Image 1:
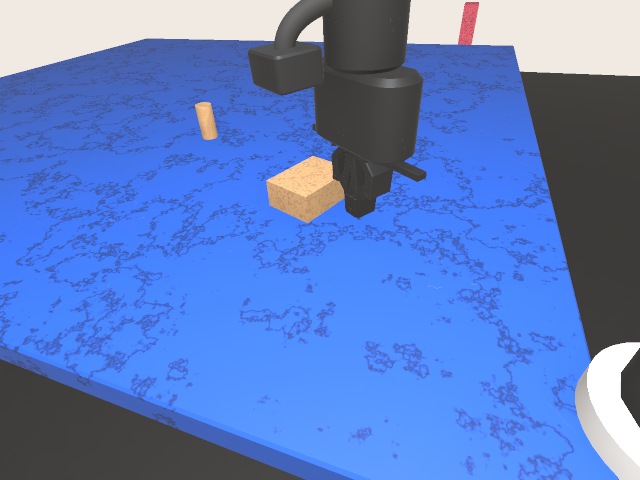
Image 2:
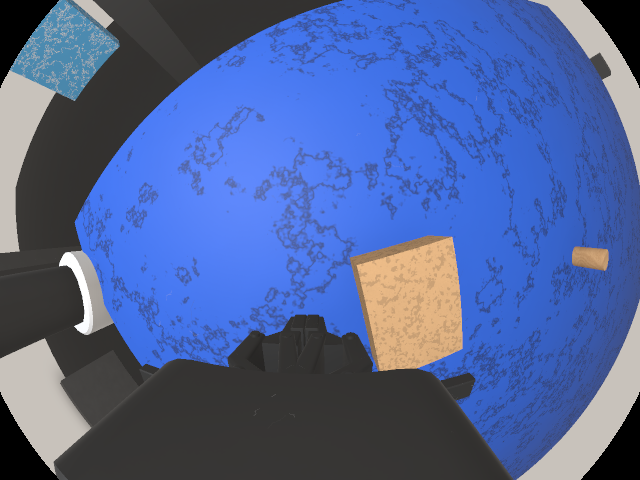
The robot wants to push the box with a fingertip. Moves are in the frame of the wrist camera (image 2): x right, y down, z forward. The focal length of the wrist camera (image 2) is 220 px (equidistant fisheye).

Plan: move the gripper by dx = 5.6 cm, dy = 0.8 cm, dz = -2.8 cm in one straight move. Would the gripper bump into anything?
Yes.

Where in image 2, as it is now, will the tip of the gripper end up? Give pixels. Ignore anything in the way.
[414, 362]

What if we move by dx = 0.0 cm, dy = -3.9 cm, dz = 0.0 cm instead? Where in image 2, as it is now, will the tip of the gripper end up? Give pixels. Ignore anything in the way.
[306, 267]

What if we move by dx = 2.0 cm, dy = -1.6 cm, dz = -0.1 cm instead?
[342, 307]

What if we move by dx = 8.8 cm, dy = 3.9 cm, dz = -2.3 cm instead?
[448, 389]

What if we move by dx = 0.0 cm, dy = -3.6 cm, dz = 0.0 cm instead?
[306, 273]

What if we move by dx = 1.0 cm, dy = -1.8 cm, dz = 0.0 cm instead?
[324, 303]

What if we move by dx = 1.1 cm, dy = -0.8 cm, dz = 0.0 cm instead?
[325, 319]
